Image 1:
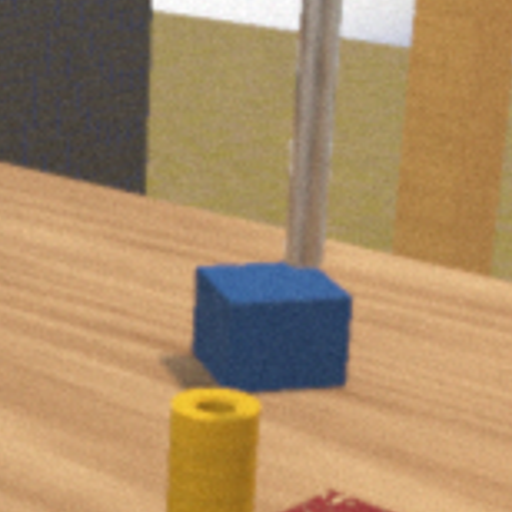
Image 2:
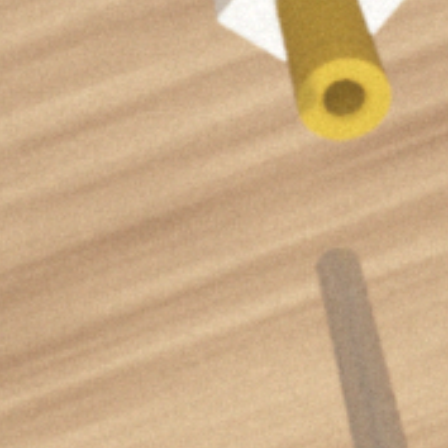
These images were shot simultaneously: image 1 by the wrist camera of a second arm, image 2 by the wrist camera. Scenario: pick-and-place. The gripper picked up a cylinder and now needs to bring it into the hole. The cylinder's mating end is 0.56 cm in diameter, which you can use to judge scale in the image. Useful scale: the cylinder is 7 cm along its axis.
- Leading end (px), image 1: [303, 262]
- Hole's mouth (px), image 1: [215, 404]
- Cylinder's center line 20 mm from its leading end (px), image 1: [313, 123]
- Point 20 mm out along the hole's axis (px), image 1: [222, 272]
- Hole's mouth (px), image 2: [344, 100]
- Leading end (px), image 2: [337, 264]
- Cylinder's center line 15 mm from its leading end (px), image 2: [356, 345]
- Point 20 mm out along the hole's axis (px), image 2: [369, 185]
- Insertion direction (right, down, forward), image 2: [-0.21, -0.46, 0.86]
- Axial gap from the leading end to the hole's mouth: 21.0 mm
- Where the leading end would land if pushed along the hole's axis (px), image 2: [315, 169]
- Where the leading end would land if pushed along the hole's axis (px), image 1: [293, 400]

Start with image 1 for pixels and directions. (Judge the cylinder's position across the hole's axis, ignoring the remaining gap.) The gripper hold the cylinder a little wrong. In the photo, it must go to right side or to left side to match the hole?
Left side

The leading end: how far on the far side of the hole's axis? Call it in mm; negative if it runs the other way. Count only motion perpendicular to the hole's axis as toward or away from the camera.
+3.3

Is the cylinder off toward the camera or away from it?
away

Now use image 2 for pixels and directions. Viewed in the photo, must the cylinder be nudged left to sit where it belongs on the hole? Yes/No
No

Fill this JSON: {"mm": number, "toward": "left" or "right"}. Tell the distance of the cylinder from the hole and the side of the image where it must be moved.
{"mm": 6.3, "toward": "right"}
